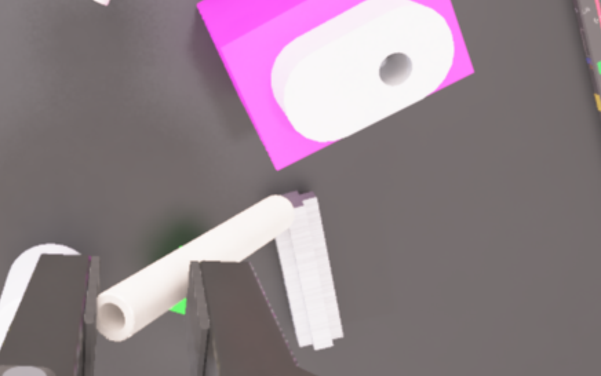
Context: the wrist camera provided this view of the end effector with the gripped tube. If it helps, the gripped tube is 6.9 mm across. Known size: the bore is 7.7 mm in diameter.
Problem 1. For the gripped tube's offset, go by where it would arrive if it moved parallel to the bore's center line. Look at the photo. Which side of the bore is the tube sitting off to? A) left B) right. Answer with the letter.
A
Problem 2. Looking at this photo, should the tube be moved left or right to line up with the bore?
It should be moved right.
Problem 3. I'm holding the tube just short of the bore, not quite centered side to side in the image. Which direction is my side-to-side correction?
Rightward.
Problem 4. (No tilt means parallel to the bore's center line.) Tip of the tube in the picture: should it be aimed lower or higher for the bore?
higher
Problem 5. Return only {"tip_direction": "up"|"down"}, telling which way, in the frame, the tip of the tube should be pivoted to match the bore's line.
{"tip_direction": "up"}
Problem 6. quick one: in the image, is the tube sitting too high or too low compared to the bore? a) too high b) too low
b
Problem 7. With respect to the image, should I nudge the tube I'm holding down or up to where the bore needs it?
up
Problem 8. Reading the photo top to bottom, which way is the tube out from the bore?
Toward the bottom
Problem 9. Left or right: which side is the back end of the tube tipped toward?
Left
